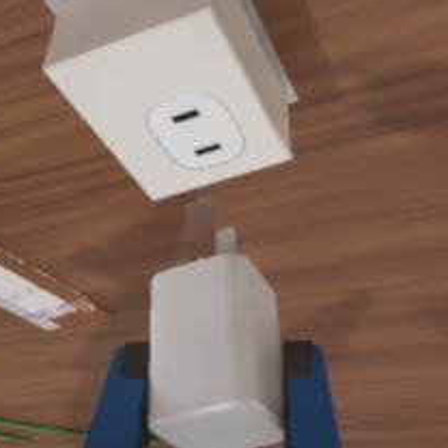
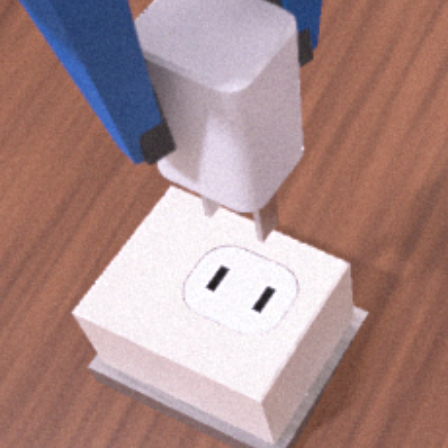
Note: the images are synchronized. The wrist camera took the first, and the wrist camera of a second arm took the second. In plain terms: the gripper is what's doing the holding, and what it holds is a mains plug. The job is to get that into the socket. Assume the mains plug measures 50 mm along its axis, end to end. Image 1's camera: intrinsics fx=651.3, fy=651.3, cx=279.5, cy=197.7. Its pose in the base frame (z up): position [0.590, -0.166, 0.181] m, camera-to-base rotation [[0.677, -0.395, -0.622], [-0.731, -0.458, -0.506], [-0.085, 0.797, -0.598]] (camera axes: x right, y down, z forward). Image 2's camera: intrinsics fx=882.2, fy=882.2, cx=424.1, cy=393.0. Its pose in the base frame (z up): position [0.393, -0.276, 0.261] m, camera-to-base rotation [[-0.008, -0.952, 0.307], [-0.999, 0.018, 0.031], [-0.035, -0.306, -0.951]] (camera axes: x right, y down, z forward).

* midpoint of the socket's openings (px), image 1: (197, 133)
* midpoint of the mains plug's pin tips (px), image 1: (211, 216)
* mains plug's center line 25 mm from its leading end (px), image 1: (216, 312)
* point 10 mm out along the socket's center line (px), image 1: (196, 162)
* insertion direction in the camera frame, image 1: [-0.06, -0.77, 0.64]
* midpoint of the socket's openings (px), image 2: (240, 288)
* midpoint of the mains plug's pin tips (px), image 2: (242, 220)
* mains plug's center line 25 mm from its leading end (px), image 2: (228, 136)
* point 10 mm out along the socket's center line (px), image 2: (233, 265)
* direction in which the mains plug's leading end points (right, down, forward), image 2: [-0.08, 0.45, 0.89]
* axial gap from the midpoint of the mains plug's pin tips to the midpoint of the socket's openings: 25.3 mm
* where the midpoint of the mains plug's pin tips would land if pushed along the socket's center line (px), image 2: (258, 285)
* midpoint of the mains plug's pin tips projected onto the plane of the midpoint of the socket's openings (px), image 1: (212, 138)
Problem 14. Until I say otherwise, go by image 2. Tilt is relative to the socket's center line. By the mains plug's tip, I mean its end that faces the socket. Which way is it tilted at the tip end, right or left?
left
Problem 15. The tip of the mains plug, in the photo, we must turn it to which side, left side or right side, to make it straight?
right
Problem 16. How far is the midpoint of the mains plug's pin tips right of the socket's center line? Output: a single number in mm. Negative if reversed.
4.3
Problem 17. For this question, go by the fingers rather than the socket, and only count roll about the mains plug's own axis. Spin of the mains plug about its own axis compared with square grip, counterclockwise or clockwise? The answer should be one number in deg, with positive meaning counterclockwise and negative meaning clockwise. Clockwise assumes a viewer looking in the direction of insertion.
21
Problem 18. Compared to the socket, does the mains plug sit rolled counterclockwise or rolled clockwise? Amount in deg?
1° clockwise
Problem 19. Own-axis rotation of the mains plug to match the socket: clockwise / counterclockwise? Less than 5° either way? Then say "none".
none
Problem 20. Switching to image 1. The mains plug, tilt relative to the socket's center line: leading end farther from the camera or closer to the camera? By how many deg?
1° closer
